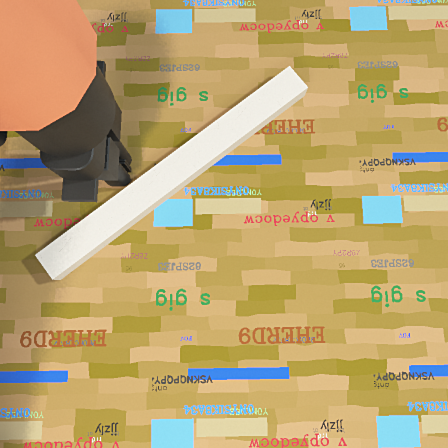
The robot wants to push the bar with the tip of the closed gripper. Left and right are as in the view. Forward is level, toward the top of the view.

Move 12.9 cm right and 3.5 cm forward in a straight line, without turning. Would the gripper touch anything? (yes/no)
yes
